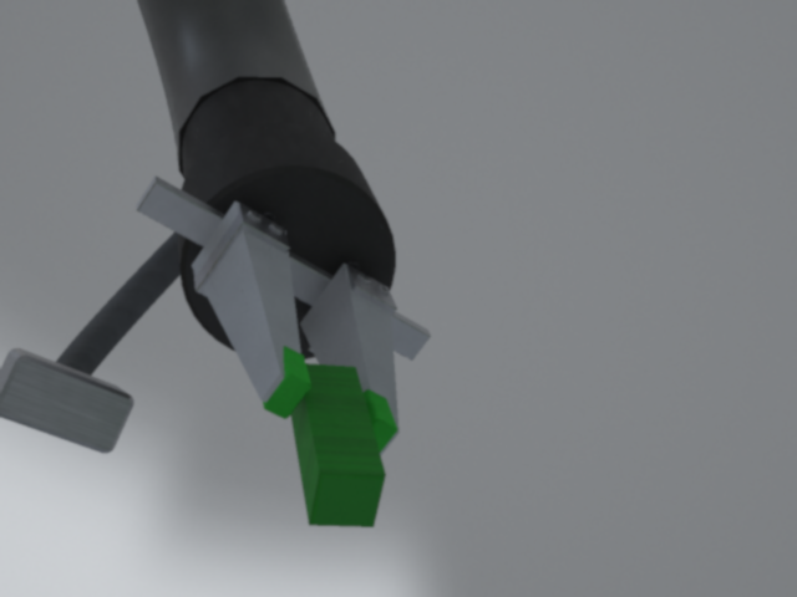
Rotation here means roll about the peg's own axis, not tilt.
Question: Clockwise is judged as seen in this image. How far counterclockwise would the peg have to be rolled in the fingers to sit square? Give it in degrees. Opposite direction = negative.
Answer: -26
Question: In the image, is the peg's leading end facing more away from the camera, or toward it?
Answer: toward
